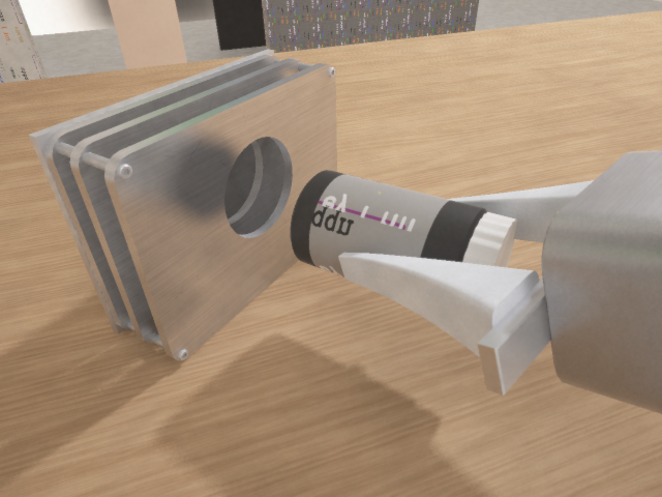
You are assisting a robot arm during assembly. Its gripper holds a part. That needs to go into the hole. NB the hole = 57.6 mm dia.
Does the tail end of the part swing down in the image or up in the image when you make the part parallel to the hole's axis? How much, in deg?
Down, 2°
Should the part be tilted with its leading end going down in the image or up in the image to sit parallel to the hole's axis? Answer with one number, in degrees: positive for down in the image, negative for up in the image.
-2
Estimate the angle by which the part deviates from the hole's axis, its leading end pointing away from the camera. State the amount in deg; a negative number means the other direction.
0
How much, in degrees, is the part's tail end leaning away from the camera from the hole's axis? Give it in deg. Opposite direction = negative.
0
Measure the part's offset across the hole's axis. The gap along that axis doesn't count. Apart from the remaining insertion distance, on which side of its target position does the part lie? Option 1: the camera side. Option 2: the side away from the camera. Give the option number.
2
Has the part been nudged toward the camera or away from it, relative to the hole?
Away from it
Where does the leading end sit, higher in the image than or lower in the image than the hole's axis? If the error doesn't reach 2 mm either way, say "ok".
Lower
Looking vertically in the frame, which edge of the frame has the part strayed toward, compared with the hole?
The bottom edge
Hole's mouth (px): (261, 188)
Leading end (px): (315, 216)
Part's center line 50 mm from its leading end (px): (402, 242)
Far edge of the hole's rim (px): (288, 198)
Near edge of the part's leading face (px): (293, 209)
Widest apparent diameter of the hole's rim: 103 px
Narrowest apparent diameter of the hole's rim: 63 px
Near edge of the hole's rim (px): (228, 177)
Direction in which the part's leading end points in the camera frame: [-0.85, -0.28, 0.44]
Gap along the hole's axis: 36.5 mm
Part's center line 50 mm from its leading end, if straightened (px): (401, 245)
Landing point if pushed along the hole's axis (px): (262, 198)
